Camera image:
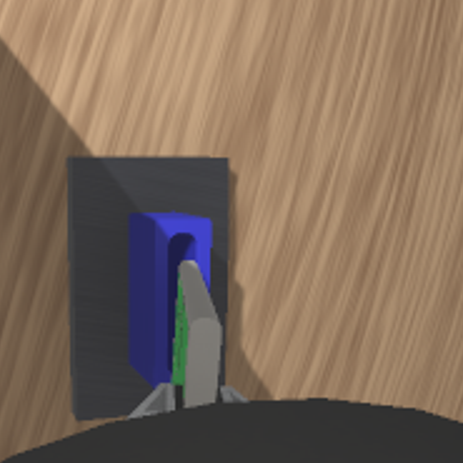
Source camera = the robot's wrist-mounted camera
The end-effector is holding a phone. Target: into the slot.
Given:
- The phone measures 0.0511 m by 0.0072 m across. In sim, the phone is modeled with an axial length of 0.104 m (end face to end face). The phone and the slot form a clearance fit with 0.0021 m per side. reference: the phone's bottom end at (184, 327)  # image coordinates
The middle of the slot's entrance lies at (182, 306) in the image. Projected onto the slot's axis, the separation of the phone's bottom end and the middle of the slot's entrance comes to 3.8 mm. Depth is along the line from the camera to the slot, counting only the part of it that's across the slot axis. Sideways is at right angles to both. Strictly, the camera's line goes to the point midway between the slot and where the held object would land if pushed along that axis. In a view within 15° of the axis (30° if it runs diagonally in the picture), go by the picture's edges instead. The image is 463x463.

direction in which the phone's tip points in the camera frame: [0.06, -0.16, 0.99]
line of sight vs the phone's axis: 13°
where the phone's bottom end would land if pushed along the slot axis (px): (181, 325)
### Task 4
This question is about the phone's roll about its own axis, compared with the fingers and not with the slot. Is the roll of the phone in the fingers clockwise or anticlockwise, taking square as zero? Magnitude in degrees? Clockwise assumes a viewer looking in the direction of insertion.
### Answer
0°
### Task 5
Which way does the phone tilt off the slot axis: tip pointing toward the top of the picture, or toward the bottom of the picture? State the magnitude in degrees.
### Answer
up, 9°
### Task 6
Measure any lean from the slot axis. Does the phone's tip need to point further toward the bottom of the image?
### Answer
Yes
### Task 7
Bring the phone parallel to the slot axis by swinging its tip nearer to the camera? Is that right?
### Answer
yes
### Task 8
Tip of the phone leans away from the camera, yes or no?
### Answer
Yes
